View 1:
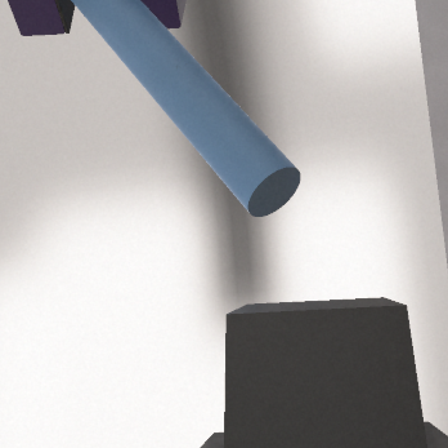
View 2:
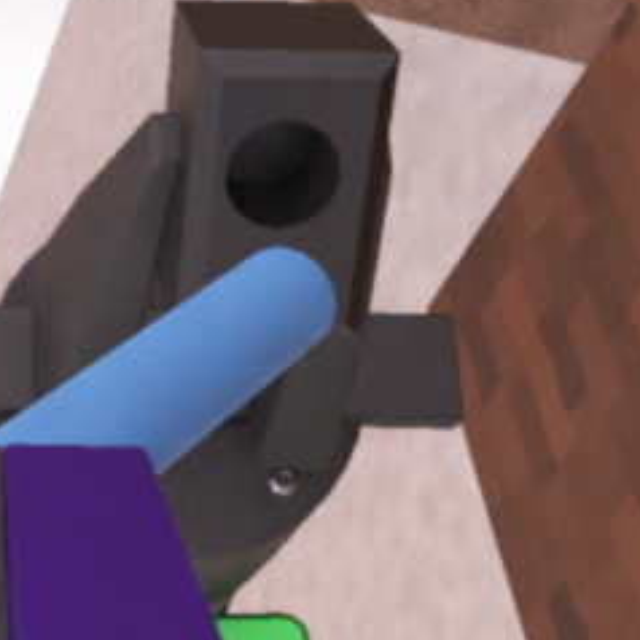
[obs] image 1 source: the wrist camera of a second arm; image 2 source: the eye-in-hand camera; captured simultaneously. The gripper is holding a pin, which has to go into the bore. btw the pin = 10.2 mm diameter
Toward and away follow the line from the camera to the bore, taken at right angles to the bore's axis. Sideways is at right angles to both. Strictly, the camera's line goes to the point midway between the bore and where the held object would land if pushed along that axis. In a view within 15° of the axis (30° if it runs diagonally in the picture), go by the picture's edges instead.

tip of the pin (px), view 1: (274, 192)
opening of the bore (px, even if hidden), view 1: (310, 362)
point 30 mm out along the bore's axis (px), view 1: (300, 182)
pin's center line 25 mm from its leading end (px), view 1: (191, 98)
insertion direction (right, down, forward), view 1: [0.04, 0.73, -0.68]
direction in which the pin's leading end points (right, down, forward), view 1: [0.59, 0.57, -0.57]
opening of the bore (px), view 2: (282, 175)
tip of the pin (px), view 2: (284, 299)
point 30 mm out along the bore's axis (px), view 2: (342, 283)
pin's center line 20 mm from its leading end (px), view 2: (188, 371)
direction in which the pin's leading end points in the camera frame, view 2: [0.58, -0.34, 0.74]
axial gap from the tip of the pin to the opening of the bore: 26.1 mm
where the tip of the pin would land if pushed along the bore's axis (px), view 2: (241, 204)
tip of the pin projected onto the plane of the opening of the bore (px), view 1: (279, 353)
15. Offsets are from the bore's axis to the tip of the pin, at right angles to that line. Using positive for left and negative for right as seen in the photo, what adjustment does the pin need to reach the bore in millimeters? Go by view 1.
-4.2 mm
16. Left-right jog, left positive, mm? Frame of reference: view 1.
-4.2 mm
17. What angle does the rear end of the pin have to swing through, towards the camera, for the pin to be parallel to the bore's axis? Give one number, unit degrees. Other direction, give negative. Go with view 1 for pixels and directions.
+1
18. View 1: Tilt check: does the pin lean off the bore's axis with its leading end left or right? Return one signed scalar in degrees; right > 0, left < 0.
+34
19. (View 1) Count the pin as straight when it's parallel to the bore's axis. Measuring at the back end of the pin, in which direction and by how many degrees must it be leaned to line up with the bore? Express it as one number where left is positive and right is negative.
-34°
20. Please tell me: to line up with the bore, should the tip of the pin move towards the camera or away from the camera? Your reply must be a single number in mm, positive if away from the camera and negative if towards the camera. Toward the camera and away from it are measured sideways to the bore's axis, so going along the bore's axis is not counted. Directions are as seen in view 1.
+3.4
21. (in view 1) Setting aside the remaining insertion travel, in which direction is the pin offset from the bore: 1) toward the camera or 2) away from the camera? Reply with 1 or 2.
1
